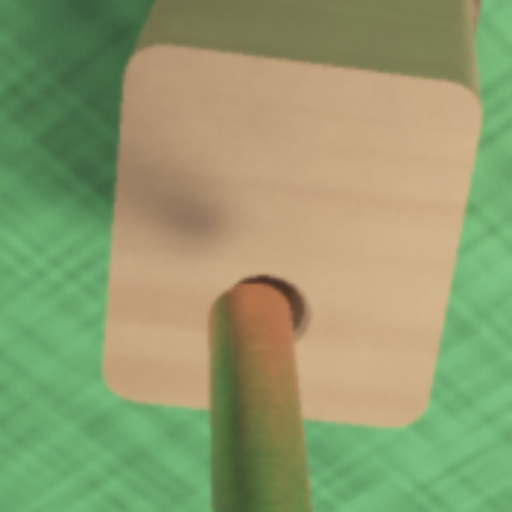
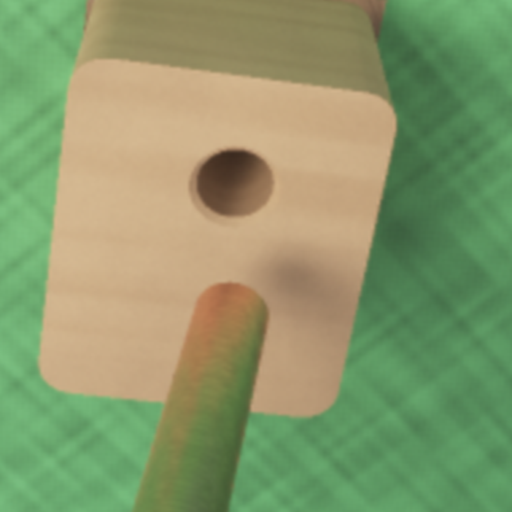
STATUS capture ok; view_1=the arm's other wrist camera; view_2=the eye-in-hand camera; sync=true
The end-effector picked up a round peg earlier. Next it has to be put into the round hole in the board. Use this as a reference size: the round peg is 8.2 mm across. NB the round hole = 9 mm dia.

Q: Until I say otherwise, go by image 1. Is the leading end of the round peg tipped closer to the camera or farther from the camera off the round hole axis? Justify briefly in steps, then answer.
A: Leading end at [249, 312]
20 mm back along its center line: [258, 449]
If it were straight, that would be at [223, 453]
The difference has a component of 6.6 px closer to the camera
At about 9.05 px/mm, that's 6.6 / 9.05 = 0.7 mm
Its back end leans asin(0.7 / 20) = 2° that way, so its leading end points farther from the camera
Final answer: farther
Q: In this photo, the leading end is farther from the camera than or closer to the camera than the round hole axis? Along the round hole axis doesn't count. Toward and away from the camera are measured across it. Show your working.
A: Image 1: leading end at [249, 312], round hole at [262, 313]
Image 2: leading end at [233, 309], round hole at [235, 187]
Let g be the gap along the axis, d the offset away from image 1's camera, and s the offset to the right in image 1
s ≈ -1.4 mm
In image 1 it looks 0.1 mm out along the axis: 0.6 g + 0.8 d + 0.01 s = 0.1
In image 2 it looks 13.2 mm out along the axis: 0.5 g - 0.85 d - 0.16 s = 13.2
Solving: g = 11.5 mm, d = -8.5 mm
Final answer: closer
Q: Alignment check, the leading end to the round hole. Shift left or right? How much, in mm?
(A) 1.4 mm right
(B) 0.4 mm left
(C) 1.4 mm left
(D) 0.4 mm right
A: A
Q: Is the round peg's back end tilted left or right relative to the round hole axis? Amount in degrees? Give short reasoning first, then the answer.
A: Leading end at [249, 312]
20 mm back along its center line: [258, 449]
If it were straight, that would be at [223, 453]
The difference has a component of 33.5 px right
At about 11.61 px/mm, that's 33.5 / 11.61 = 2.9 mm
Its back end leans asin(2.9 / 20) = 8° that way, so its leading end points left
Final answer: 8° right
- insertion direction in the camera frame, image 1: [-0.05, -0.40, 0.92]
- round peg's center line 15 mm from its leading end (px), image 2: [209, 400]
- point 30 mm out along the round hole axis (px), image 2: [234, 349]
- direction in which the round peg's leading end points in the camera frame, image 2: [0.10, -0.39, 0.91]
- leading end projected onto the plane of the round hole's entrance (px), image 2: [233, 251]
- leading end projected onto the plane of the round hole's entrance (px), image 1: [261, 247]
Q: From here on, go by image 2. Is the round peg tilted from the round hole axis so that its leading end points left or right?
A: right
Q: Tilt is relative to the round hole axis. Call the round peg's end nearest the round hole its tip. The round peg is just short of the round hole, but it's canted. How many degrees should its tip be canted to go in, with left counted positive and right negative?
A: +9°
